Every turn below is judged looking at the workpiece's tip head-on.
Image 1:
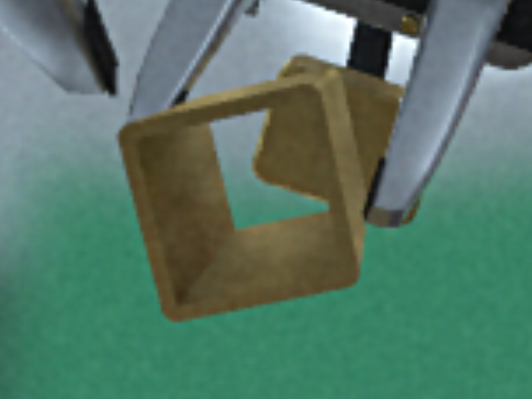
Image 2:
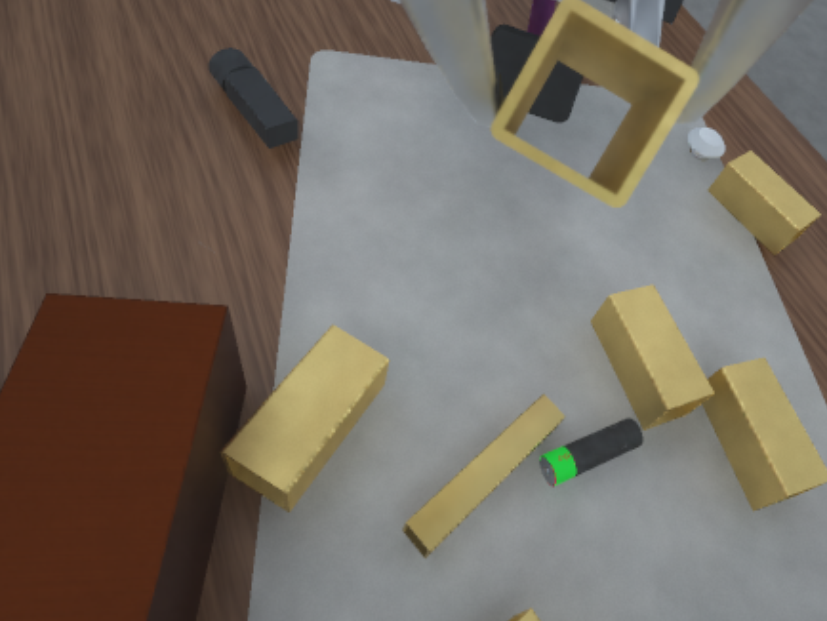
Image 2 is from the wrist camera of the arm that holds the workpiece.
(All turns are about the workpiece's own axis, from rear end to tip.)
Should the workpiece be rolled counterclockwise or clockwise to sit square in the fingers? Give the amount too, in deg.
clockwise, 31.1°
